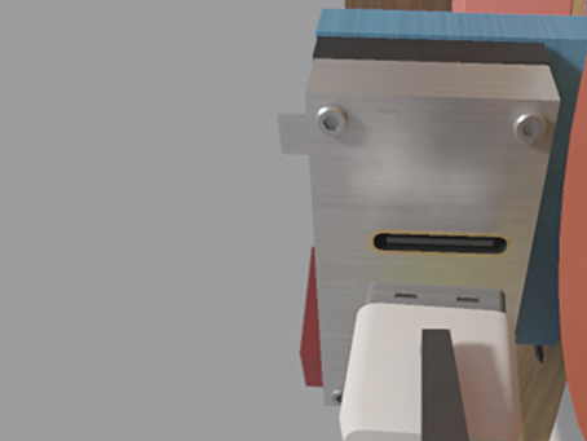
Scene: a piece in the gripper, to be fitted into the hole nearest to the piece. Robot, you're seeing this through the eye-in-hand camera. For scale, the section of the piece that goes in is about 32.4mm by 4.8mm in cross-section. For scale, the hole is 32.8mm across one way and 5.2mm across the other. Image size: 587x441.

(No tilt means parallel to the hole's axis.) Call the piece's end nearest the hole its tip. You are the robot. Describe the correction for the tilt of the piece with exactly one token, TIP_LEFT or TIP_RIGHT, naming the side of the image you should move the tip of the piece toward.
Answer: TIP_LEFT
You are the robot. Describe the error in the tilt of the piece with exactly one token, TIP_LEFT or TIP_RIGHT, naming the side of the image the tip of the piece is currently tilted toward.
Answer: TIP_RIGHT
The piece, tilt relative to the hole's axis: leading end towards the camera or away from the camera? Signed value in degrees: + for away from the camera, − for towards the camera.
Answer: 0.9
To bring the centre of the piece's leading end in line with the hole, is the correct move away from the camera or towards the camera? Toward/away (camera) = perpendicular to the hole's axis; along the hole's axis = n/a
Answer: towards
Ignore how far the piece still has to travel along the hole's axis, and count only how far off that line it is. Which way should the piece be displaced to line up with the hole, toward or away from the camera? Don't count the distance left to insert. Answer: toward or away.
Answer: toward
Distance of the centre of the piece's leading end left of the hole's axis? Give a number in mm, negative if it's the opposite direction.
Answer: 1.2
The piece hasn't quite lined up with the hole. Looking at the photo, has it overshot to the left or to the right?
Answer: It has overshot to the left.
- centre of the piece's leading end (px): (436, 292)
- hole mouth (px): (439, 243)
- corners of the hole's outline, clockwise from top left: (373, 232), (507, 236), (505, 254), (373, 250)
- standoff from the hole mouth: 11.9 mm
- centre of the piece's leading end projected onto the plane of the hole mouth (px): (435, 262)
